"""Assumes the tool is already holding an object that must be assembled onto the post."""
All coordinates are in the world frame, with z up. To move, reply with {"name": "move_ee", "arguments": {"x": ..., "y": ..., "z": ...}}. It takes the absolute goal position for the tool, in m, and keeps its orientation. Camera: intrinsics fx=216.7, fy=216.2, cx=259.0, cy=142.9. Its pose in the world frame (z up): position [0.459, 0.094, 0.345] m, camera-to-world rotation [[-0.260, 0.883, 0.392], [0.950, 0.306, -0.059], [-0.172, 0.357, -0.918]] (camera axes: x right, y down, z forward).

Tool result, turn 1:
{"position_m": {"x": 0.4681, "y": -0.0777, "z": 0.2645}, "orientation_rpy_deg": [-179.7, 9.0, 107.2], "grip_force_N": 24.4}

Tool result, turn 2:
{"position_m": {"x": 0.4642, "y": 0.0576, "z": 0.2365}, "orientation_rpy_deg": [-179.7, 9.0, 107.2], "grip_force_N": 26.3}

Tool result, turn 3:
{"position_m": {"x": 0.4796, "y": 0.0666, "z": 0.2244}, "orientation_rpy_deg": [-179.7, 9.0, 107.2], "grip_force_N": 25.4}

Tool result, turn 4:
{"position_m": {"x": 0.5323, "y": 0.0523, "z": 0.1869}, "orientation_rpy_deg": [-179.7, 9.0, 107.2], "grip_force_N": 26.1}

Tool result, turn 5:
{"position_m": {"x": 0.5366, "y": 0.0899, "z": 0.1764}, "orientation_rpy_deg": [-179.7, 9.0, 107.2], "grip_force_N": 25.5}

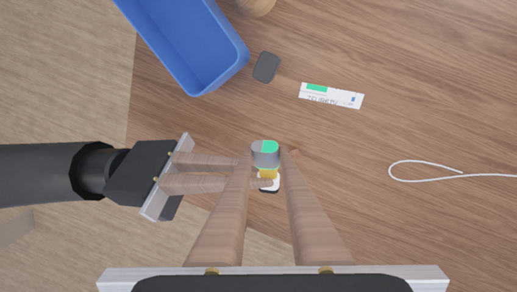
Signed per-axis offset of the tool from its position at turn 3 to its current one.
{"x": 0.0570, "y": 0.0233, "z": -0.0480}
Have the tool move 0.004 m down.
{"name": "move_ee", "arguments": {"x": 0.5366, "y": 0.0899, "z": 0.1724}}
